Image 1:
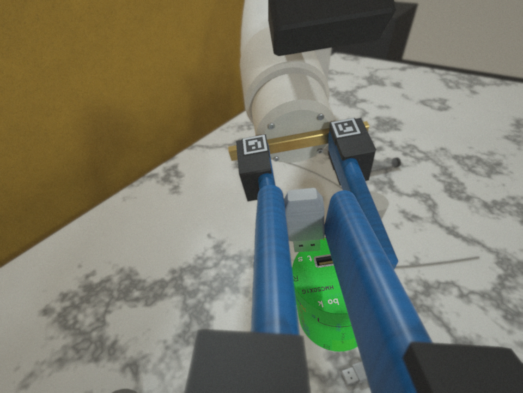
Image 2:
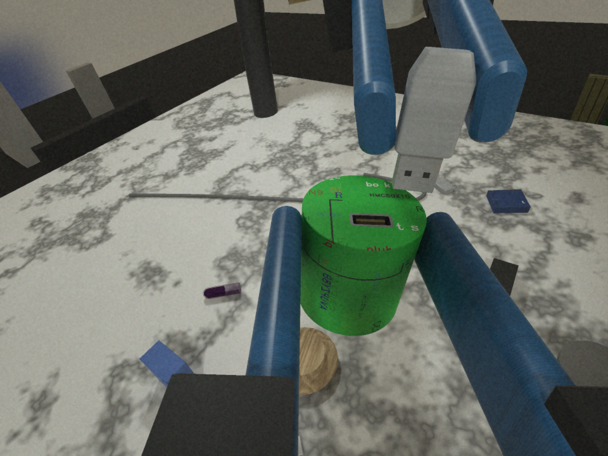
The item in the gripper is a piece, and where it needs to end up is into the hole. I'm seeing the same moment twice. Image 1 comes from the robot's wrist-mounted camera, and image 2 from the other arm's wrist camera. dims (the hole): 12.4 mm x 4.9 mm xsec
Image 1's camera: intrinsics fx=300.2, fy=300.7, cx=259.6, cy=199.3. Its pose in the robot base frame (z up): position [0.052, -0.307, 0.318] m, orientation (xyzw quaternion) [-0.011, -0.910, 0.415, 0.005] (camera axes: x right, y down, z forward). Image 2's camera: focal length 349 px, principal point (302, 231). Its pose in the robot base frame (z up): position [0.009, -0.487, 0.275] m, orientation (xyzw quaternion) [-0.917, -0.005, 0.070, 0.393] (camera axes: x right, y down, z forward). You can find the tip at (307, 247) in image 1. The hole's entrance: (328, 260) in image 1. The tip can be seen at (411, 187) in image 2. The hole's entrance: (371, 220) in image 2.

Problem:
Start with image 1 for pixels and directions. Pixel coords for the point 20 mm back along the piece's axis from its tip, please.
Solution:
(304, 222)
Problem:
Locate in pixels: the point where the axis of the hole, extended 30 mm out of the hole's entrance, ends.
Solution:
(328, 220)
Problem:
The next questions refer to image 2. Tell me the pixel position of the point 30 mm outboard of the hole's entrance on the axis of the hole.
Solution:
(389, 135)
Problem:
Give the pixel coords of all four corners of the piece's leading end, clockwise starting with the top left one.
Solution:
(391, 182), (430, 186), (432, 193), (392, 189)
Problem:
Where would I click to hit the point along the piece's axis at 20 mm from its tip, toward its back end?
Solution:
(429, 123)
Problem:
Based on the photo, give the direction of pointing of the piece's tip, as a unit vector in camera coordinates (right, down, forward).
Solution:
[-0.05, 0.81, 0.59]
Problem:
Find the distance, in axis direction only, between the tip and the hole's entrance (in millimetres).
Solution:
13
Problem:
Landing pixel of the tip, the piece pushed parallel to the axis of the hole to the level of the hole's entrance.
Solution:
(401, 221)
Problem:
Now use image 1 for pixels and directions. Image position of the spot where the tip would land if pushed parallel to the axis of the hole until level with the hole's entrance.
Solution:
(308, 263)
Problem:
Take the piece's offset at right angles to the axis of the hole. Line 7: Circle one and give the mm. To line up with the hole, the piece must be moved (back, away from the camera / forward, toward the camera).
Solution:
Back, away from the camera, 2 mm
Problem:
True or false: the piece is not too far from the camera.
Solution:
True
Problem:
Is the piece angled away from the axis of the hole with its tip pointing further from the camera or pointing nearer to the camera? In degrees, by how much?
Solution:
5° further
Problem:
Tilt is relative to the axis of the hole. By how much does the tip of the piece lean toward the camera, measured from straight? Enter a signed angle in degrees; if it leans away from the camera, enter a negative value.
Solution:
-5°
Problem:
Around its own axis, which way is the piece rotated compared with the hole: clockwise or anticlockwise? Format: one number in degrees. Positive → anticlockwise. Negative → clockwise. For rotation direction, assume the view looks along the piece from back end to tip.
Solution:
-7
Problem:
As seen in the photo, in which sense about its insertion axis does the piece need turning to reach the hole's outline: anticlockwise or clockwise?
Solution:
anticlockwise
